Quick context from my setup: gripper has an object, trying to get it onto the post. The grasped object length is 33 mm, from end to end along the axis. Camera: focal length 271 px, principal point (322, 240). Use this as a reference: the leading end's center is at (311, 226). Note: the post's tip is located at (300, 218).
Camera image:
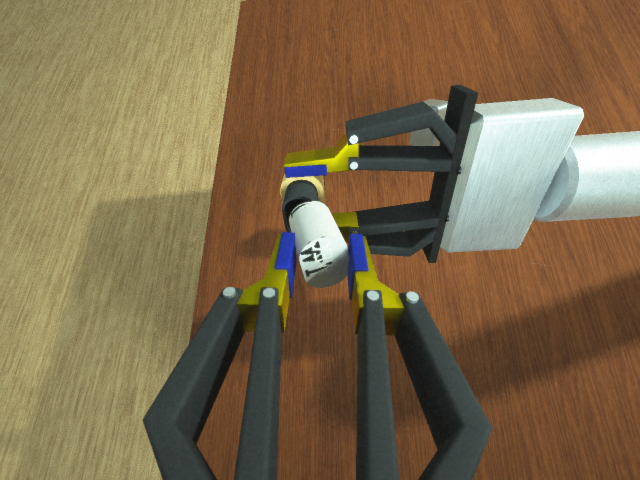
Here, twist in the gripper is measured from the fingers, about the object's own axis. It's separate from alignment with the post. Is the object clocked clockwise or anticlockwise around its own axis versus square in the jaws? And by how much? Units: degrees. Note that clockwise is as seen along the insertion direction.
10° anticlockwise
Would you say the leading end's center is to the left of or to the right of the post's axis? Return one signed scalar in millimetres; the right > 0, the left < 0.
+7
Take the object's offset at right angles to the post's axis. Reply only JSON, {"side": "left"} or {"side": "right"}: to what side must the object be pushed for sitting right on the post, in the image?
{"side": "left"}
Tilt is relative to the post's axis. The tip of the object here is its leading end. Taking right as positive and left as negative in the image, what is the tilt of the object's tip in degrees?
-15°
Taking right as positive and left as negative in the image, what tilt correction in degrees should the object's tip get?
15°
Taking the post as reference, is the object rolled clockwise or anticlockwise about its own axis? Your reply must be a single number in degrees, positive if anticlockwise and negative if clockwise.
+5
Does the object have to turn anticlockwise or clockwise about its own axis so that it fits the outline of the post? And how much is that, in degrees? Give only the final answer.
5° clockwise
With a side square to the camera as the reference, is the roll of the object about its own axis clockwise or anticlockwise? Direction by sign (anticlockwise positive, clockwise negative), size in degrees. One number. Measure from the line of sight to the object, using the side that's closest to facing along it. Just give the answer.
-6
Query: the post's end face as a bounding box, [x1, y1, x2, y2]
[281, 196, 318, 238]
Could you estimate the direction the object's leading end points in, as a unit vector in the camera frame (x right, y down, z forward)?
[-0.24, -0.61, 0.76]
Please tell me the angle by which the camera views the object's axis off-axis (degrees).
37
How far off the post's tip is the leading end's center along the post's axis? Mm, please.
8 mm
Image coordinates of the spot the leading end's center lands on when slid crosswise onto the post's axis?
(299, 226)
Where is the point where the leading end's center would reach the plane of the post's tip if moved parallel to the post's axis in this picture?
(312, 218)
